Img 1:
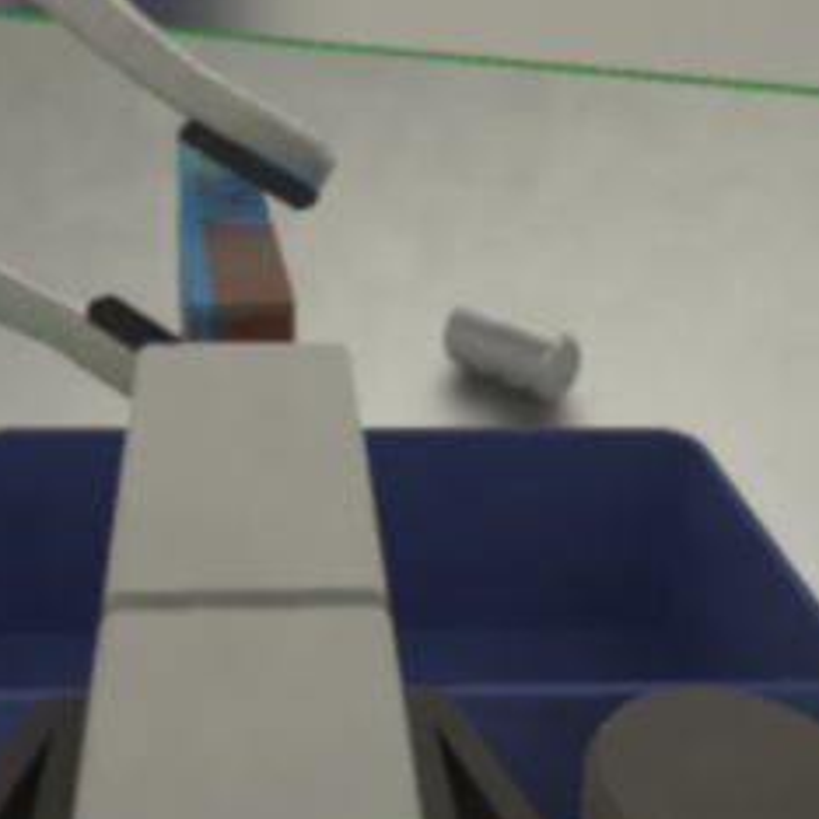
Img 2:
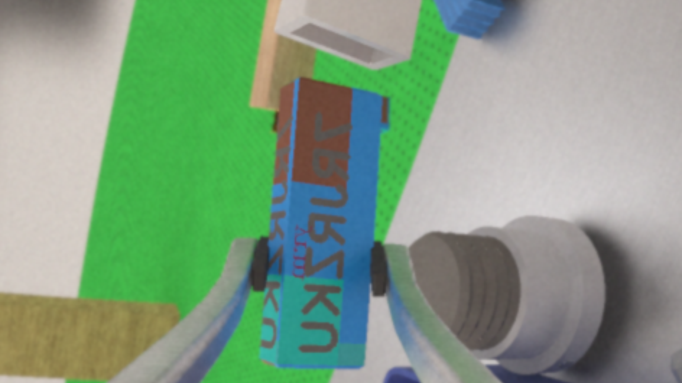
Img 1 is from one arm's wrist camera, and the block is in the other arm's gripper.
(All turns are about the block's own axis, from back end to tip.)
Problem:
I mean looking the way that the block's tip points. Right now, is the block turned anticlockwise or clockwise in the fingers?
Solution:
Clockwise
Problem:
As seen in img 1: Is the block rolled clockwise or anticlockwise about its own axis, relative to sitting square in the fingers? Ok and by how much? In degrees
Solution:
Anticlockwise, 27°
